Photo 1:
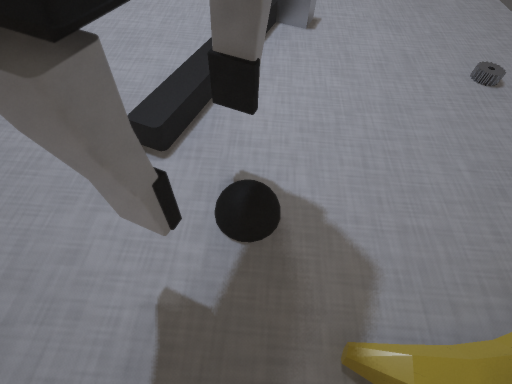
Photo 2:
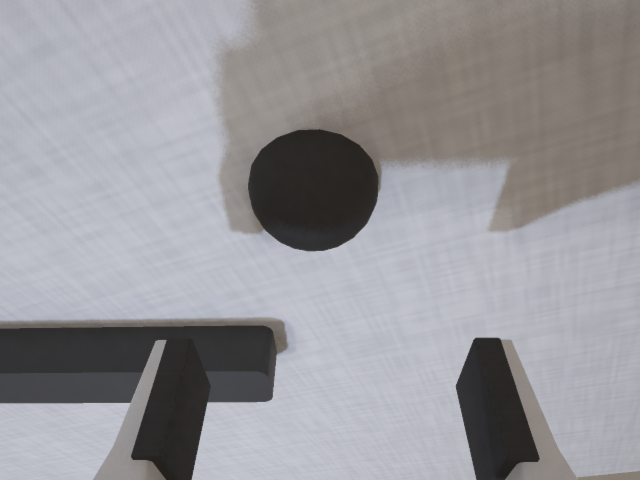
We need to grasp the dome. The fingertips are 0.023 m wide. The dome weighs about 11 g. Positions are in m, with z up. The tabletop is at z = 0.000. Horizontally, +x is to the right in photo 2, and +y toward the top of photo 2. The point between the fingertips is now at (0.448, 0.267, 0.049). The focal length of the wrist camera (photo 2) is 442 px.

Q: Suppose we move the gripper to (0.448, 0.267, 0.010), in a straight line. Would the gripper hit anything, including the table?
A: No.

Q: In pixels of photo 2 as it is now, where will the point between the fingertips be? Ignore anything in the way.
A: (331, 261)

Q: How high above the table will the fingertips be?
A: 0.010 m

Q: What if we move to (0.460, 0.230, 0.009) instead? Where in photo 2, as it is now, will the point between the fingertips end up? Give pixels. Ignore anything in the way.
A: (358, 322)

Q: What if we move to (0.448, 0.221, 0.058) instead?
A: (329, 457)
